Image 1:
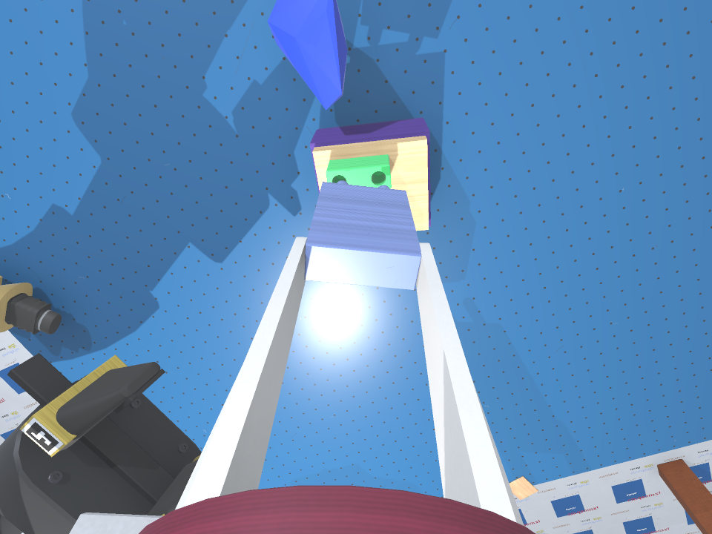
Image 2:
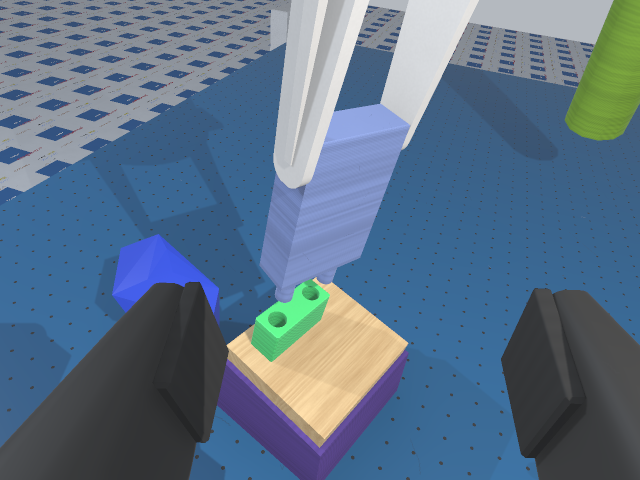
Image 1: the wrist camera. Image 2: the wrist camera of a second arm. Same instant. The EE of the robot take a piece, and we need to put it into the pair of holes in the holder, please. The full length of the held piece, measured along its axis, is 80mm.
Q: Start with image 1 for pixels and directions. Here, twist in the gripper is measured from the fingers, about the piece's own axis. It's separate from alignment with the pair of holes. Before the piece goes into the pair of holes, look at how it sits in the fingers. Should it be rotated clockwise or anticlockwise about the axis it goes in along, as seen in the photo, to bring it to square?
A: It should be rotated anticlockwise.
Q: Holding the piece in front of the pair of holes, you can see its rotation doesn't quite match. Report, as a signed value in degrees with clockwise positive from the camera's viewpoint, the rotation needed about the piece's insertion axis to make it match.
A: -12 degrees
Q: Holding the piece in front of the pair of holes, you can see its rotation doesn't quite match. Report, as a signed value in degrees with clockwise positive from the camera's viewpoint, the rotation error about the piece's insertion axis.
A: +12 degrees
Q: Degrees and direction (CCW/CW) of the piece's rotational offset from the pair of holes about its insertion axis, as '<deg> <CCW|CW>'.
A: 12 CW
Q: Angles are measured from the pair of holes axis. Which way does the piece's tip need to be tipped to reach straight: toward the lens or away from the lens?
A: Toward the lens, by 2°.
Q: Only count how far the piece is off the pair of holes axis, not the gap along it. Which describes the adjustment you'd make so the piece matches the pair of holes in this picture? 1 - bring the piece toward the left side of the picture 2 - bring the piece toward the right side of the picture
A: 1
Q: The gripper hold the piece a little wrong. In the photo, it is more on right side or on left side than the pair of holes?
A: Right side
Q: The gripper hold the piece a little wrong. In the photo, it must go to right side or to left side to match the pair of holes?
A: Left side
